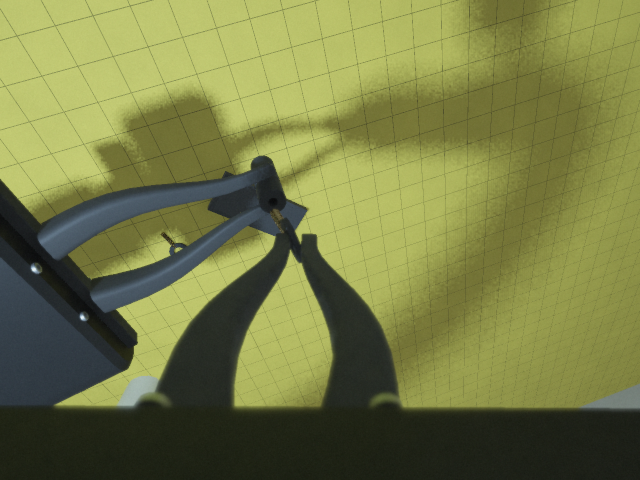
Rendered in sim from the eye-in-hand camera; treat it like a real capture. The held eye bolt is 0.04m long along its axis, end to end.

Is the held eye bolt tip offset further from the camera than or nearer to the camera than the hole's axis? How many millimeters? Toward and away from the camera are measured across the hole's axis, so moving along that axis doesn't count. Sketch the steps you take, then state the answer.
Leading end at (274, 212), hole at (273, 202)
Gap along the axis ≈ 5.1 mm
Pushed straight in, it lands at (273, 207)
Its miss has a component of 5.5 px further from the camera
Scale that way ≈ 1.62 px/mm
Offset = 5.5 / 1.62 = 3.4 mm
Answer: further, 3.4 mm
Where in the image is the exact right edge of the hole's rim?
(278, 200)
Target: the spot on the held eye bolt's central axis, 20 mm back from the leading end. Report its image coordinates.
(286, 230)
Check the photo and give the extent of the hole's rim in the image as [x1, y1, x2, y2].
[268, 197, 278, 206]
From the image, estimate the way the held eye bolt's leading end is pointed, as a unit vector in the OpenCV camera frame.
[-0.38, -0.49, 0.79]
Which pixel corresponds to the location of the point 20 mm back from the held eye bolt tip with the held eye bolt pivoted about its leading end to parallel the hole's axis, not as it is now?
(280, 234)
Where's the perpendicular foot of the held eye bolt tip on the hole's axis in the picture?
(274, 207)
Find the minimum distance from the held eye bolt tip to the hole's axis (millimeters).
3.5 mm
